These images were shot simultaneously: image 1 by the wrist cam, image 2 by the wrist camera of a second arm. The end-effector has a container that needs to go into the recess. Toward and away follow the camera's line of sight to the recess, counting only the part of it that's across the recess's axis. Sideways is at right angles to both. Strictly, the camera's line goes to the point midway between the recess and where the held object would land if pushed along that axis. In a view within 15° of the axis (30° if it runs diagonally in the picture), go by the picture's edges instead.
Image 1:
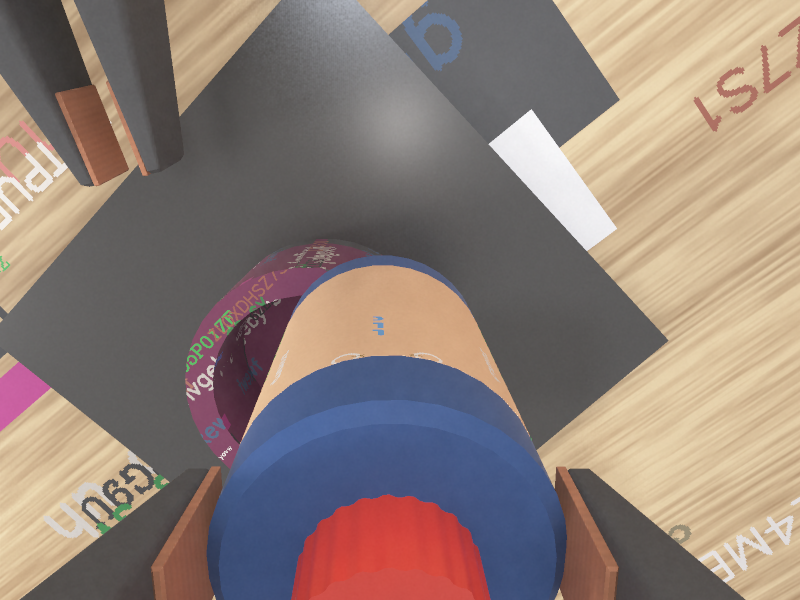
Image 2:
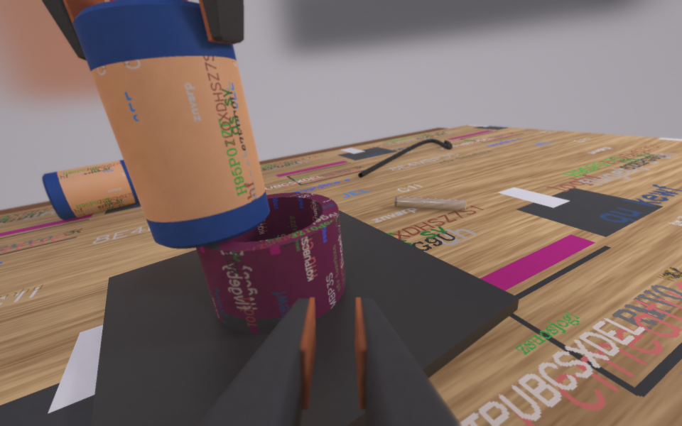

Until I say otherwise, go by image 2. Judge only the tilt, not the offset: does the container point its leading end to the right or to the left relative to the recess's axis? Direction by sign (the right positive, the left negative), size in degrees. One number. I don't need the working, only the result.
1

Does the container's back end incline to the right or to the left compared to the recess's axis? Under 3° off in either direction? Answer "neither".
neither

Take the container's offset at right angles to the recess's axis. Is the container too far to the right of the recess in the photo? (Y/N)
N

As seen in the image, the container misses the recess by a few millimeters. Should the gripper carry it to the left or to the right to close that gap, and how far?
To the right, 22 mm

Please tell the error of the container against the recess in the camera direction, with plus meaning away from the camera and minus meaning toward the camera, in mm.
-1 mm

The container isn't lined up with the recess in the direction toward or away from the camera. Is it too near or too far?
Too near

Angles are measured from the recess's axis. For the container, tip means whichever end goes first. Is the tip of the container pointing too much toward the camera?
Yes

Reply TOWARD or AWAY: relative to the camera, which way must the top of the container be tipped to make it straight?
TOWARD
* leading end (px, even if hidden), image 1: (382, 344)
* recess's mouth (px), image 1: (311, 390)
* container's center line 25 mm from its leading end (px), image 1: (383, 390)
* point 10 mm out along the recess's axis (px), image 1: (305, 408)
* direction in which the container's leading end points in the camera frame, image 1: [-0.04, -0.30, 0.95]
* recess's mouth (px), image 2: (268, 215)
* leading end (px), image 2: (216, 225)
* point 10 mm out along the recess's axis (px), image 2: (263, 194)
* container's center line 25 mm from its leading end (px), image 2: (199, 167)
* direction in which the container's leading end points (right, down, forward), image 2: [0.13, 0.93, 0.35]
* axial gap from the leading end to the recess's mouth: 1 mm
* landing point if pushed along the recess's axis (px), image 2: (216, 227)
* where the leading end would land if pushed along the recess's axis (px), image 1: (382, 343)

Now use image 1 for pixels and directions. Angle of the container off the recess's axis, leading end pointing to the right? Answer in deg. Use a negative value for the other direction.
-3
